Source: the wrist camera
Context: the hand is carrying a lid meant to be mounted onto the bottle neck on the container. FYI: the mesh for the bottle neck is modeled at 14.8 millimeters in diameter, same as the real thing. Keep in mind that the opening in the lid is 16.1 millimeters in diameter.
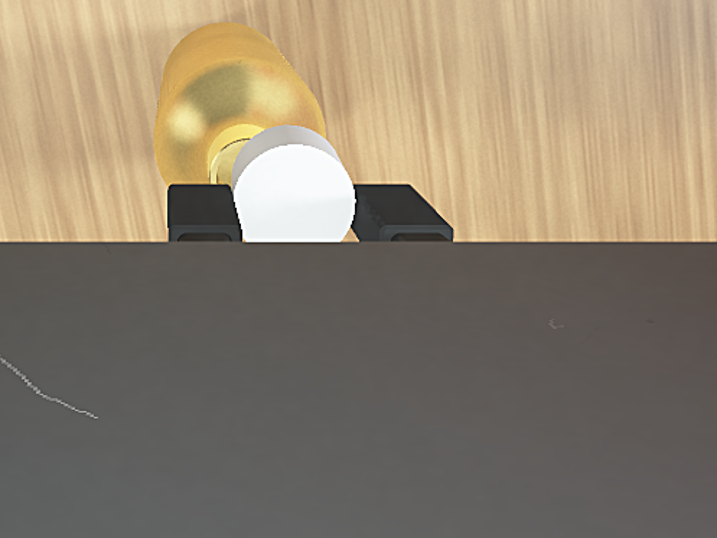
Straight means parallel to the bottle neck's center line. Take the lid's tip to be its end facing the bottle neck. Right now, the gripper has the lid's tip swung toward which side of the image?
Right
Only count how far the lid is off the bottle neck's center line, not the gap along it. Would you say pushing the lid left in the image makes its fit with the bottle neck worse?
No
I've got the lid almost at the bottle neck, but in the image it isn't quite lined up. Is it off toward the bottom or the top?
top
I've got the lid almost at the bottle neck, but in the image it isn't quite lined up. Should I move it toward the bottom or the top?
bottom
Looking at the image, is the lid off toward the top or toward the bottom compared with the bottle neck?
It's off toward the top of the image.
